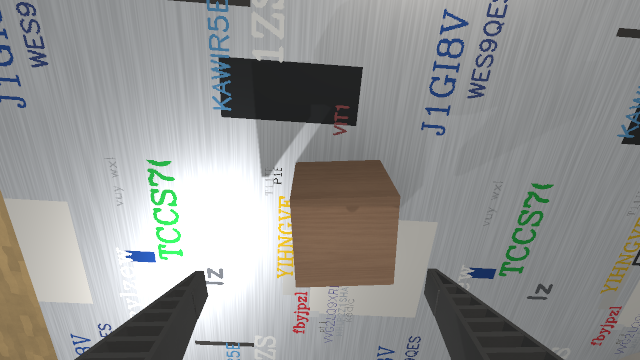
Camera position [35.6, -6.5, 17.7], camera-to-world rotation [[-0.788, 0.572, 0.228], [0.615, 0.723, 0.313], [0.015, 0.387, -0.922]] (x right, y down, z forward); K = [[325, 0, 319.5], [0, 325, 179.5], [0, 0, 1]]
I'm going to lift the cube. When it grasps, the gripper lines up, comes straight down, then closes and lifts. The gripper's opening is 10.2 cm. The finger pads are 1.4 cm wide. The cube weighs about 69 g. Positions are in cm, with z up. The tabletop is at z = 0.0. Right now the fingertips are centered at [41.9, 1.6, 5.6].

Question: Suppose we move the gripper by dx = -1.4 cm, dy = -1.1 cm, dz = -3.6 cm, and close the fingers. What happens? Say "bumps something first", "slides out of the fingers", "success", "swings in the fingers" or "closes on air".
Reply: success
